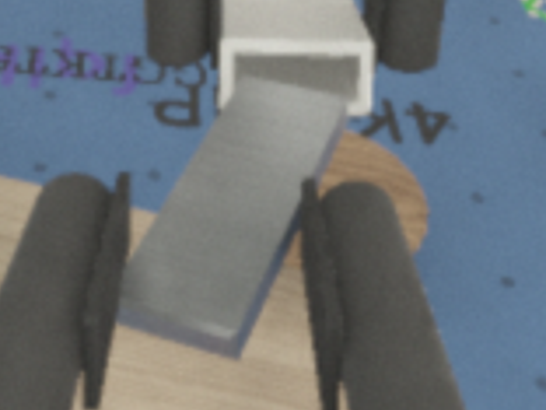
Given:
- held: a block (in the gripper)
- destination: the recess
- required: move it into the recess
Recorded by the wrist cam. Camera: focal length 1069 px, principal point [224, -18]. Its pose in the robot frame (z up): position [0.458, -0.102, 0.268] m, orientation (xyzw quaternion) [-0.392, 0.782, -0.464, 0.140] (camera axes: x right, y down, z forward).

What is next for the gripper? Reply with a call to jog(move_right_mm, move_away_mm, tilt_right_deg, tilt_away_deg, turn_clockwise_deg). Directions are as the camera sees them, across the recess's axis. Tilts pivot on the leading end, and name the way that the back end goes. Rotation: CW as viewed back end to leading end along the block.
jog(0.5, -1.9, 25, -16, 0)
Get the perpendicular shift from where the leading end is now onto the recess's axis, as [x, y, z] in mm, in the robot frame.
[0.6, -0.3, 1.8]
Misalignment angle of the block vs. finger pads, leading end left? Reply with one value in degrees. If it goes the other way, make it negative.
-21
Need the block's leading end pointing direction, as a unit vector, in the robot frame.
[0.46, -0.89, 0.07]
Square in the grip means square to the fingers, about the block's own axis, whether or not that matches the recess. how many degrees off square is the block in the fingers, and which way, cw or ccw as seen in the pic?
4° ccw
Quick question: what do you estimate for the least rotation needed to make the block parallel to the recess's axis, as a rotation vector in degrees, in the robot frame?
[20, 12, 18]
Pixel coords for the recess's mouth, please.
[296, 77]
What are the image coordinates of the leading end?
[296, 96]
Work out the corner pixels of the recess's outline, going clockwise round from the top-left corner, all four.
[233, 50], [361, 54], [358, 103], [232, 100]
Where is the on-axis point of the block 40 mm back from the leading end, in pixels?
[197, 279]
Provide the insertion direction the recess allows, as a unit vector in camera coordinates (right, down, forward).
[0.00, -0.23, 0.97]
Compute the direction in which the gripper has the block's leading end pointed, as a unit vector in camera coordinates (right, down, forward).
[0.37, -0.51, 0.77]
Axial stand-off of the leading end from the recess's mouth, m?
0.0036 m
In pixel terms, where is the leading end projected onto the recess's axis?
[297, 84]
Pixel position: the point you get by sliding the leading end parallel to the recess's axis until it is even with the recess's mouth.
[295, 89]
